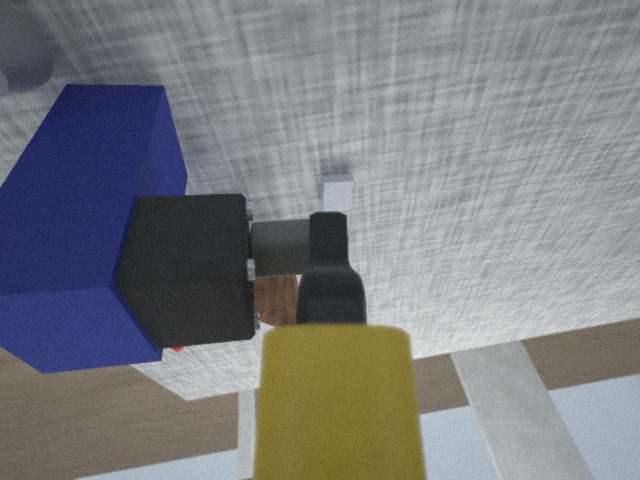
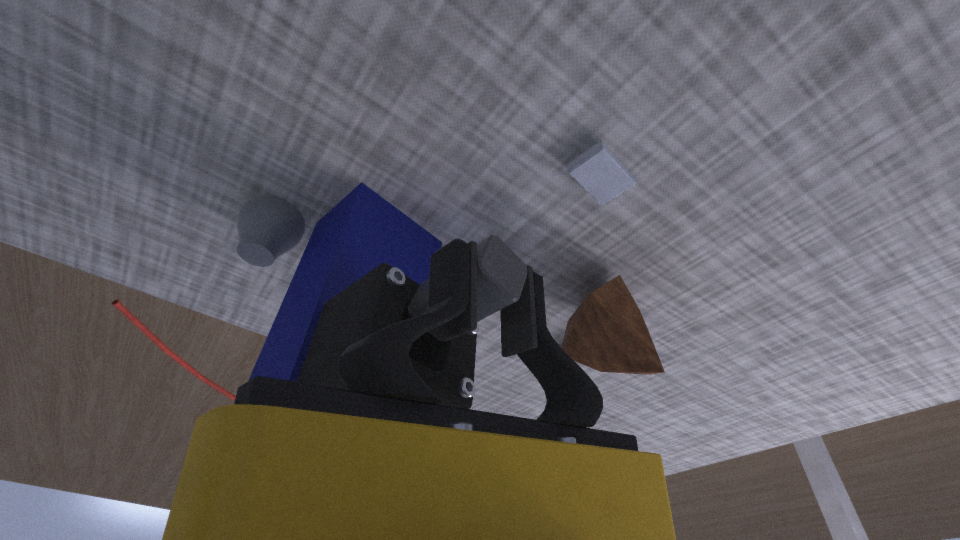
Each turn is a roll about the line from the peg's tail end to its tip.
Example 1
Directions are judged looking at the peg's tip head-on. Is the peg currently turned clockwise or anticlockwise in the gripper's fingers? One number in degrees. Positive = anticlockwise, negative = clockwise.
27

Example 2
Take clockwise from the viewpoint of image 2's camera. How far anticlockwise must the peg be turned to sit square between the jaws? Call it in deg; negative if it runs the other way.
27
